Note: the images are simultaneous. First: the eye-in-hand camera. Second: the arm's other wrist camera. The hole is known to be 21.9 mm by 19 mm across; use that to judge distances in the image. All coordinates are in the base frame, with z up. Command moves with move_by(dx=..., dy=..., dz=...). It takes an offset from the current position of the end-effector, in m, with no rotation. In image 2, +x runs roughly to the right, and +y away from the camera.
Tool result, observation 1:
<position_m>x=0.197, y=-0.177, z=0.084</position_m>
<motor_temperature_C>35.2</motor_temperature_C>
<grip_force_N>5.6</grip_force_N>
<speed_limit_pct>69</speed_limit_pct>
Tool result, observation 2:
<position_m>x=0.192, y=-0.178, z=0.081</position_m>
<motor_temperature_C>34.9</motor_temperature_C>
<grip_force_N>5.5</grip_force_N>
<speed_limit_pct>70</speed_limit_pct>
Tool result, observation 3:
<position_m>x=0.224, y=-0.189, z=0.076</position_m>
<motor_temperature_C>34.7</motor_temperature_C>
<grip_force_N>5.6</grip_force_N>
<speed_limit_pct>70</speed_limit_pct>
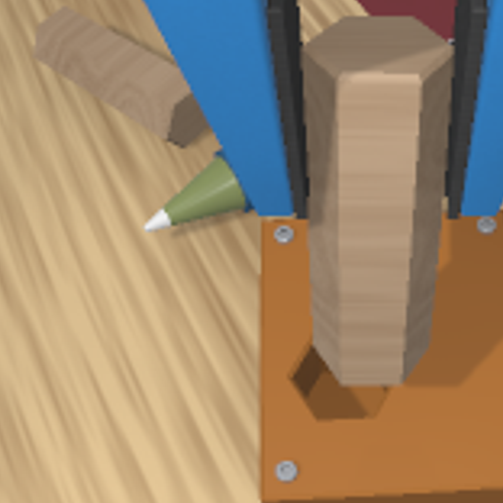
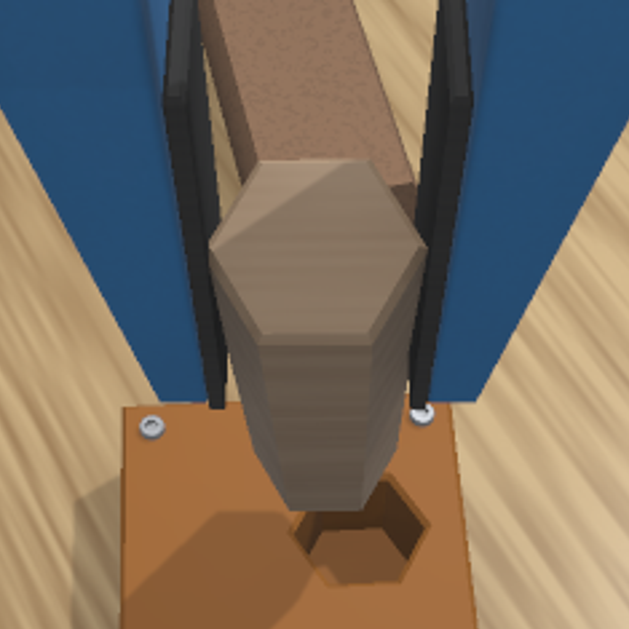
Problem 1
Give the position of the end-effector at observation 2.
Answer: x=0.192, y=-0.178, z=0.081
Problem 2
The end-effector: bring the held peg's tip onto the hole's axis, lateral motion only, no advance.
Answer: move_by(dx=0.006, dy=-0.004, dz=0.000)
